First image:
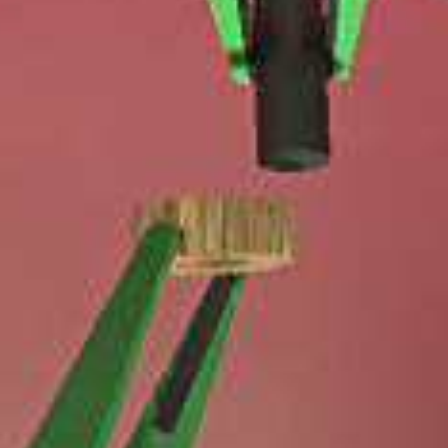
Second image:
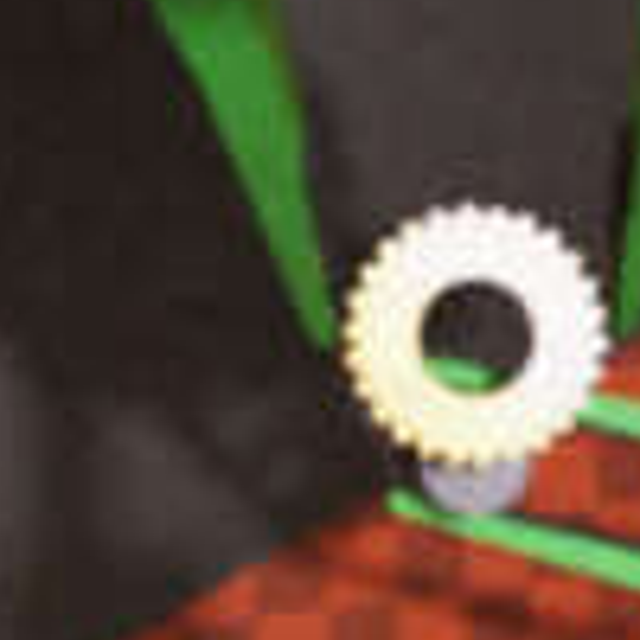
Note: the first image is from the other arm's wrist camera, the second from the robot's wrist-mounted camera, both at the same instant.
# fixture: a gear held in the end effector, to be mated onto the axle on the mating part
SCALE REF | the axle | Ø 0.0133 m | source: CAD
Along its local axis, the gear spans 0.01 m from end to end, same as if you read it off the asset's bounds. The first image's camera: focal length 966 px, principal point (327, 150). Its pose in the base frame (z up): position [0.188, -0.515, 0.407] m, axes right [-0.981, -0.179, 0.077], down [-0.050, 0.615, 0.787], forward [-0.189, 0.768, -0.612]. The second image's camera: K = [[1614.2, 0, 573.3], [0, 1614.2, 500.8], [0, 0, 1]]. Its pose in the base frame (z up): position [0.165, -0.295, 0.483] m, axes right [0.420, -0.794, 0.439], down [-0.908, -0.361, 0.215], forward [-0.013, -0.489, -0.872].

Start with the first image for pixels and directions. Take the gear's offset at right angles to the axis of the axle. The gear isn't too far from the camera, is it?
Yes, it is.

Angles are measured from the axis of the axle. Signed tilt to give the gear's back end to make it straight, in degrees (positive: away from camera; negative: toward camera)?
-3°

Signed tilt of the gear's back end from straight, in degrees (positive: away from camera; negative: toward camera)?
+3°

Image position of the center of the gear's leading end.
(213, 210)

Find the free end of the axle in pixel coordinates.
(294, 161)

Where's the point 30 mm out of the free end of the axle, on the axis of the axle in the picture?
(300, 332)

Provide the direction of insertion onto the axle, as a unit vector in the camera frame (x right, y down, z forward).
[-0.04, -0.96, 0.29]

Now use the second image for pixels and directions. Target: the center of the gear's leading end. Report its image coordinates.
(476, 336)

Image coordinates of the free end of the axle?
(475, 461)

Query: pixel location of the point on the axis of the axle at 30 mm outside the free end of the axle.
(489, 484)

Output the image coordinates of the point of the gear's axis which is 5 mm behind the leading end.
(476, 337)

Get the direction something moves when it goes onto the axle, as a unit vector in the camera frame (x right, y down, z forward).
[-0.11, -0.11, 0.99]

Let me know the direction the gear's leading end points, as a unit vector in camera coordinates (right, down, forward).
[-0.06, -0.11, 0.99]

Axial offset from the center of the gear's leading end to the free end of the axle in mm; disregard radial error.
7.4 mm

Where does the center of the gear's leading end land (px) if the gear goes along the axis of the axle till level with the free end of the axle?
(473, 336)

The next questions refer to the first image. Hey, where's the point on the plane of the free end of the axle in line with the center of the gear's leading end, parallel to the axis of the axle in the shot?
(213, 171)
